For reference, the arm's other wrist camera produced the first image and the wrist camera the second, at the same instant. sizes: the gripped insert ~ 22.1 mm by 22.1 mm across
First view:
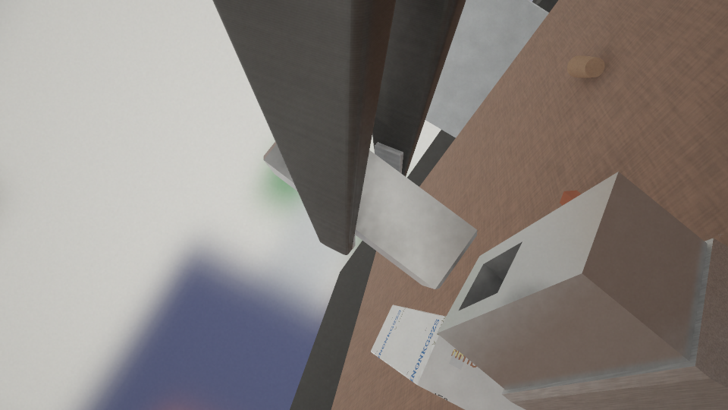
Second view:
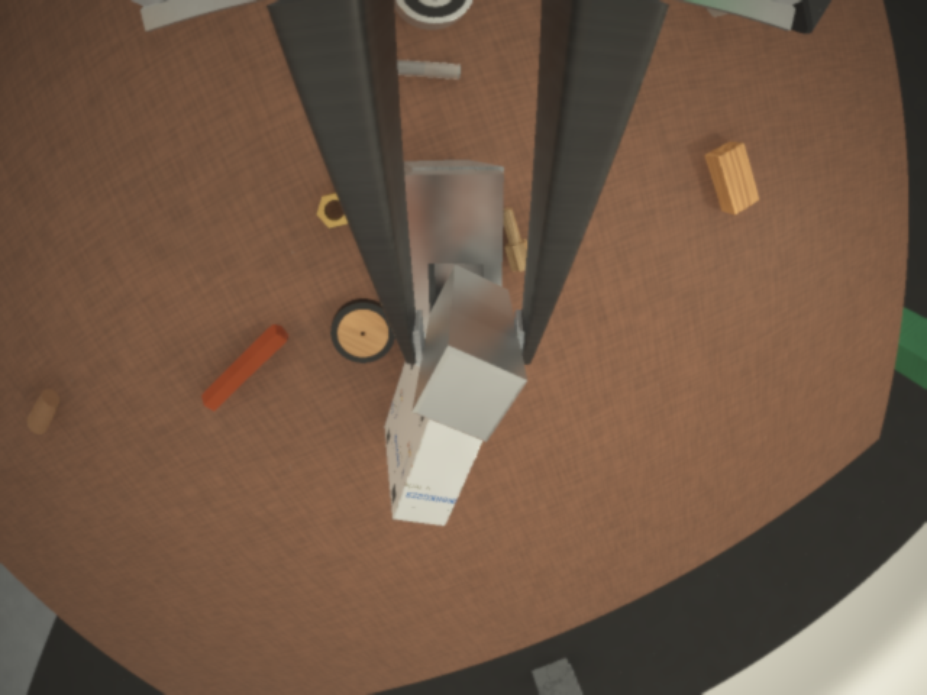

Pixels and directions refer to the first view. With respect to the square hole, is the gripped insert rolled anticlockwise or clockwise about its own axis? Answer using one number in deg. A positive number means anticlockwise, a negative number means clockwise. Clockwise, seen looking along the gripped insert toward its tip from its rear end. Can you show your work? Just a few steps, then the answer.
Across its tip, its midline runs from (432, 286) to (468, 236)
Matched to the square hole, that would run from (437, 284) to (462, 240)
So it's rolled about 27° clockwise
So: -27
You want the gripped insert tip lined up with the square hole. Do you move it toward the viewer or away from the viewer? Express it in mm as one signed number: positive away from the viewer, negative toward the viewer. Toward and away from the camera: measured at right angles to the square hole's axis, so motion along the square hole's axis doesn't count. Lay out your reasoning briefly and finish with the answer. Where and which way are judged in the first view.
The first view: tip at (450, 261), square hole at (489, 277)
The second view: tip at (468, 300), square hole at (455, 290)
Let g be the gap along the axis, d the offset away from the first view's camera, and s the offset downward in the first view
s ≈ 4.2 mm
In the first view it looks 12.3 mm out along the axis: 0.96 g + 0.29 d = 12.3
In the second view it looks 3.2 mm out along the axis: 0.31 g + 0.84 d + 0.44 s = 3.2
Solving: g = 13.9 mm, d = -3.5 mm
So: 3.5
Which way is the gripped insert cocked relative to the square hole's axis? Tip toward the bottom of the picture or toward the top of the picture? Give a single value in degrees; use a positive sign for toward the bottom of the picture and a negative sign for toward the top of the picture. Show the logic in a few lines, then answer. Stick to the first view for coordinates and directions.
Tip at (450, 261)
30 mm back along its center line: (376, 206)
If it were straight, that would be at (379, 202)
The difference has a component of 4.3 px toward the bottom of the picture
At about 3.06 px/mm, that's 4.3 / 3.06 = 1.4 mm
Its rear end leans asin(1.4 / 30) = 3° that way, so its tip points toward the top of the picture
So: -3
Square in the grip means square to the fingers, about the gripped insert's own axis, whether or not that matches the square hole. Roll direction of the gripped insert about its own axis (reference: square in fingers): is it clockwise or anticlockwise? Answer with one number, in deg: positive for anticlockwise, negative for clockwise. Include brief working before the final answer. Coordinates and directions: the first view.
Across its tip, its midline runs from (432, 286) to (468, 236)
Square in the fingers, that would run from (437, 284) to (462, 240)
So it's rolled about 27° clockwise
So: -27
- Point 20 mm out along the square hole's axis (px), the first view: (442, 238)
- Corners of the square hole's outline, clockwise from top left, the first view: (483, 264), (522, 241), (497, 292), (458, 311)
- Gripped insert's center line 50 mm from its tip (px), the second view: (468, 366)
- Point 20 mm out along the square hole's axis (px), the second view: (453, 306)
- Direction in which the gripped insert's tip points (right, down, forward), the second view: [0.01, -0.46, 0.89]
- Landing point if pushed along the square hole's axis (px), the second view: (469, 289)
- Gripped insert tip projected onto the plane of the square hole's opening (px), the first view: (483, 288)
